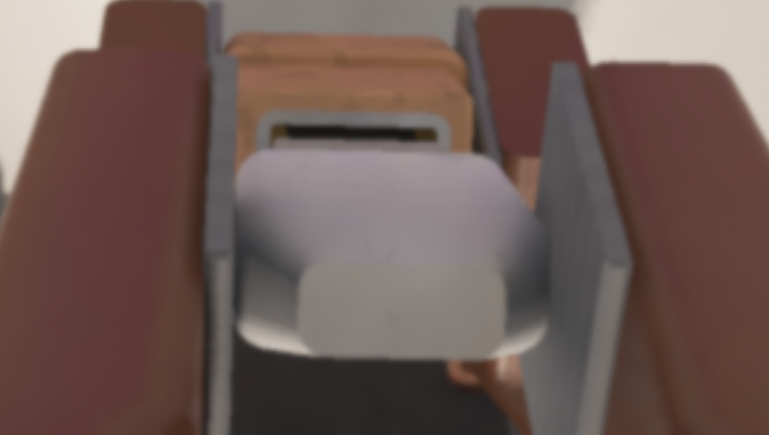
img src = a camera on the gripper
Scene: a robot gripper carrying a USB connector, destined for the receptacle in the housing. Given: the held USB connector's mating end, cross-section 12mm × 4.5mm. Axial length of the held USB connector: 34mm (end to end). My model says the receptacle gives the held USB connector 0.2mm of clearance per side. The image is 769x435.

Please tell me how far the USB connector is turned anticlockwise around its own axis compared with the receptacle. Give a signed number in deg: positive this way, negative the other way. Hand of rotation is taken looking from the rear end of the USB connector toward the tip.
0

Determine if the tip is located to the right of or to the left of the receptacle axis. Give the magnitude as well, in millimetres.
0 mm

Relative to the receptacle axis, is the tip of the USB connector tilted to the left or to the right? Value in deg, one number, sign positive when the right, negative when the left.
0

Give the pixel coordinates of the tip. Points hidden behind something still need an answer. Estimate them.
(357, 171)

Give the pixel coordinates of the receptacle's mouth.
(353, 158)

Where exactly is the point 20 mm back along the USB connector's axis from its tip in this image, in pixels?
(379, 242)

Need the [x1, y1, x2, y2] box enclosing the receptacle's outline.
[268, 123, 437, 193]

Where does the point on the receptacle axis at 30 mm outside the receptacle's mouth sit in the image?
(386, 261)

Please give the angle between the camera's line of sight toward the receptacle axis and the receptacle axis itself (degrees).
11

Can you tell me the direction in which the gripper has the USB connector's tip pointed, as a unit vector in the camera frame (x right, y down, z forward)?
[0.00, 0.01, 1.00]

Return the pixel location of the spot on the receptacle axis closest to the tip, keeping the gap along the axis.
(357, 171)

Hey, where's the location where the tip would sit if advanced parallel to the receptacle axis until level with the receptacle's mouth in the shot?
(353, 158)
